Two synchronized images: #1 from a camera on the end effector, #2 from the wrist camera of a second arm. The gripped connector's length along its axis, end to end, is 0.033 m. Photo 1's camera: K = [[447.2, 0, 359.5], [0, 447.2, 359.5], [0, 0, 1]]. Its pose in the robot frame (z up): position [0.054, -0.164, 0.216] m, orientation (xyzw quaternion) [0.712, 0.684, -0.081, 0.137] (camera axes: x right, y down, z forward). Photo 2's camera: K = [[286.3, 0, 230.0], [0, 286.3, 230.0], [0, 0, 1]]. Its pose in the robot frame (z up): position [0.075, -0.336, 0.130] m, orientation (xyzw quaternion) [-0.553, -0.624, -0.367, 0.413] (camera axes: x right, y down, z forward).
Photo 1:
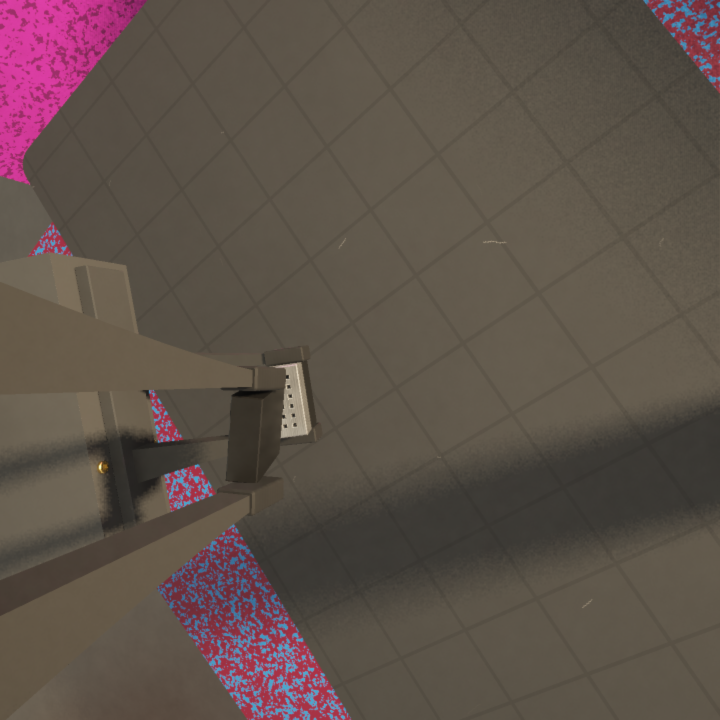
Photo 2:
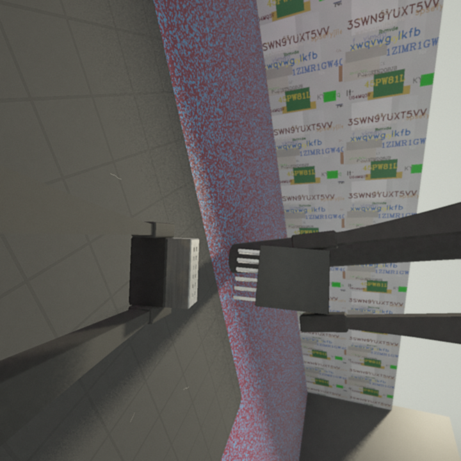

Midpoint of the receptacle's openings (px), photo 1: (286, 401)
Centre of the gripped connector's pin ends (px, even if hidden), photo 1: (275, 410)
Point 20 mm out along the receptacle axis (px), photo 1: (272, 412)
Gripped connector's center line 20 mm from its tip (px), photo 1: (258, 426)
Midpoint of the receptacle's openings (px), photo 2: (194, 272)
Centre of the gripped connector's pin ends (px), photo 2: (236, 274)
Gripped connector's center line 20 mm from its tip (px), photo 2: (290, 279)
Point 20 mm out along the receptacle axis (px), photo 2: (245, 274)
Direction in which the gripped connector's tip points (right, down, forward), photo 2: [-0.99, -0.07, 0.15]
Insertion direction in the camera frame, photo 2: [-0.99, -0.03, 0.14]
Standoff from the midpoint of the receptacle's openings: 16.4 mm
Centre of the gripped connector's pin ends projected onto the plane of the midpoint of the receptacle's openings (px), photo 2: (194, 271)
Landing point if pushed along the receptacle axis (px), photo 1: (286, 401)
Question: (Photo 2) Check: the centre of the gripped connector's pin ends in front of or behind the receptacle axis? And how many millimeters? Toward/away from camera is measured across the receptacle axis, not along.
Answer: 0.1 mm behind
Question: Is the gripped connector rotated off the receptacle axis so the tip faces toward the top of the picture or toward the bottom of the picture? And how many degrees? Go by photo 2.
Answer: 2 deg up
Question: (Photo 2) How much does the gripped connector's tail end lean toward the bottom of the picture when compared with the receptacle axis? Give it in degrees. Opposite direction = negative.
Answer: 2
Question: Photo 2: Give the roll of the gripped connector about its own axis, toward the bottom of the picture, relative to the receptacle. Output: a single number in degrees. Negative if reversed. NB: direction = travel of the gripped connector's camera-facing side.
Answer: -14
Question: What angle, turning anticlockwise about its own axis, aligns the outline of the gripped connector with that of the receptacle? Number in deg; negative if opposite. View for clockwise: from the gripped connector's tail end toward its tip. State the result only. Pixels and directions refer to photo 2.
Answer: 14
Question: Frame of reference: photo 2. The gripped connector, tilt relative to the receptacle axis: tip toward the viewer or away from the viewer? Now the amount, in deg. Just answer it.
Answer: 0 deg
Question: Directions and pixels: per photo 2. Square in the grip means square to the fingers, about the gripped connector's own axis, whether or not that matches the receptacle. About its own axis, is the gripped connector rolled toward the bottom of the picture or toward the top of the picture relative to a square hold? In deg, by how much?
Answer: 5 deg up
